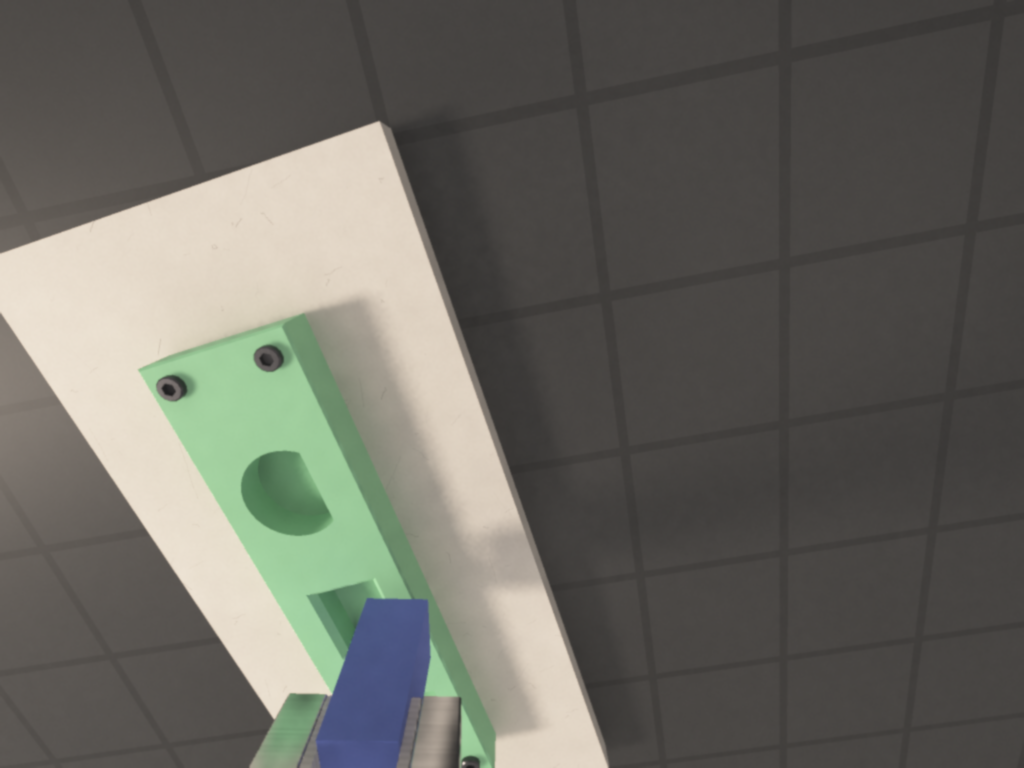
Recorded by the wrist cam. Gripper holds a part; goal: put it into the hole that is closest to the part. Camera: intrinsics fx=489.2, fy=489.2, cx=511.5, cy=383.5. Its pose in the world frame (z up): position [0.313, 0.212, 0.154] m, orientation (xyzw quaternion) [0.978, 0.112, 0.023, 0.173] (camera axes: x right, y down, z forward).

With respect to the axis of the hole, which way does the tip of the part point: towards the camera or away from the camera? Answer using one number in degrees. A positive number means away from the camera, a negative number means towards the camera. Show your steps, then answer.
Tip at (399, 628)
20 mm back along its center line: (377, 713)
If it were straight, that would be at (378, 712)
The difference has a component of 1.3 px away from the camera
At about 3.66 px/mm, that's 1.3 / 3.66 = 0.4 mm
Its tail end leans asin(0.4 / 20) = 1° that way, so its tip points towards the camera
=> -1

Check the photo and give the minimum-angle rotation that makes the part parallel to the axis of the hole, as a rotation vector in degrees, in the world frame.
[-1, 0, 0]

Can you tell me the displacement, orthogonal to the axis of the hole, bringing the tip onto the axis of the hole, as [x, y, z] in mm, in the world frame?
[-10.7, -6.9, 0.0]

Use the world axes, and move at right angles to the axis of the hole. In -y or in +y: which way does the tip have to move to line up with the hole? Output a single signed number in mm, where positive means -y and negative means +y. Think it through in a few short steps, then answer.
Move right ≈ -10.0 mm, along [1.00, -0.09, 0.00]
Move away from the camera ≈ 7.9 mm, along [-0.09, -1.00, 0.00]
y: -10.0 × -0.09 + 7.9 × -1.0 = -7.0 mm
=> 7.0

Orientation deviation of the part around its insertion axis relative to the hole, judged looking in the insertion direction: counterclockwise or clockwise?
clockwise

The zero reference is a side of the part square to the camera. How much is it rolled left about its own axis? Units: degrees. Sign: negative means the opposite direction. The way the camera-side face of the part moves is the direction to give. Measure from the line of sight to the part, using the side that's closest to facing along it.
14

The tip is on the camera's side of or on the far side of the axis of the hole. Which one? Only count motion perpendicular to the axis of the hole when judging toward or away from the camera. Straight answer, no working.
camera's side

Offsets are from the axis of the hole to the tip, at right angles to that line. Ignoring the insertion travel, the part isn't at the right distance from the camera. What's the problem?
It's too close to the camera.

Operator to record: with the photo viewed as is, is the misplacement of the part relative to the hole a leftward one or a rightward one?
Rightward
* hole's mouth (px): (358, 620)
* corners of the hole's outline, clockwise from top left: (315, 598), (371, 584), (399, 641), (346, 654)
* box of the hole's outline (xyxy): [315, 584, 399, 654]
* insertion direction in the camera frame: [-0.01, -0.34, 0.94]
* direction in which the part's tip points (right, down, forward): [0.00, -0.36, 0.93]
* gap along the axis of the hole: 6.5 mm
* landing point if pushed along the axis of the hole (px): (405, 606)
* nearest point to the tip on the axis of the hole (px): (350, 642)
